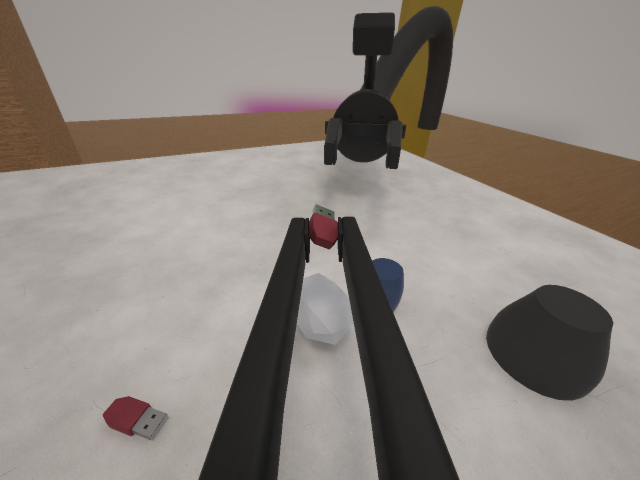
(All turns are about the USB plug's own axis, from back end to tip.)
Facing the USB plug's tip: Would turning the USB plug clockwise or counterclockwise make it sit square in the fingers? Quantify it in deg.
26° clockwise
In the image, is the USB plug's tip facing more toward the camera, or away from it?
away
